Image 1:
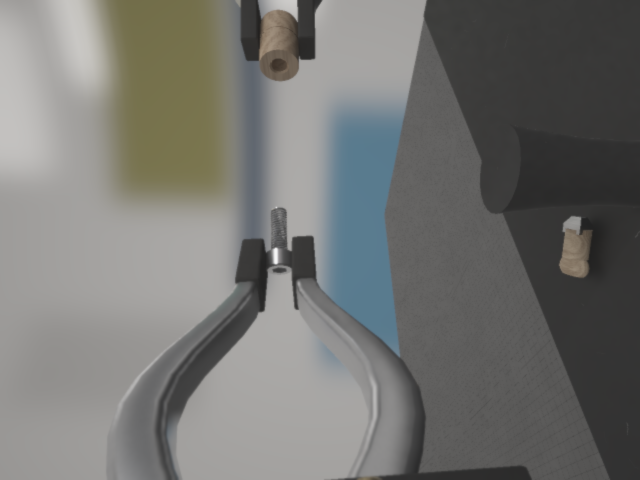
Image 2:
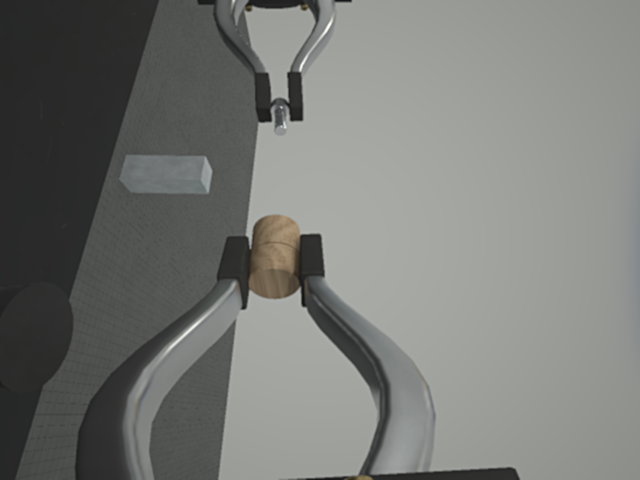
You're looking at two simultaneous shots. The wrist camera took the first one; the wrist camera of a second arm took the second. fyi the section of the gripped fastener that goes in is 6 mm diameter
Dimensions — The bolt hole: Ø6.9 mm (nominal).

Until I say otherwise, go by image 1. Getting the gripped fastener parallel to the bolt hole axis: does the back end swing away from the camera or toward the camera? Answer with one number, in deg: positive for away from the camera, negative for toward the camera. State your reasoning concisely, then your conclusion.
If it were straight, the gripped fastener would be seen about 63° from end-on
It's seen about 59° from end-on
Its back end leans 63 - 59 = 4° toward the camera, so its tip points away from the camera
So: 4
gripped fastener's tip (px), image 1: (278, 211)
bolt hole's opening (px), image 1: (279, 66)
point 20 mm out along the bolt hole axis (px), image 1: (279, 102)
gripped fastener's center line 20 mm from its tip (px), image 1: (279, 261)
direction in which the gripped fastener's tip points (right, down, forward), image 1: [-0.06, -0.89, 0.45]
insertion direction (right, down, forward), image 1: [-0.04, -0.93, 0.38]
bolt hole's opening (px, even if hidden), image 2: (276, 231)
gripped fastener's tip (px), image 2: (280, 131)
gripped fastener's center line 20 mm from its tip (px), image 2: (280, 108)
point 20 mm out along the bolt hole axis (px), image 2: (277, 196)
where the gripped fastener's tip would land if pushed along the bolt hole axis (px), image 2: (276, 231)
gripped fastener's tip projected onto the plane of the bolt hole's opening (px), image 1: (279, 66)
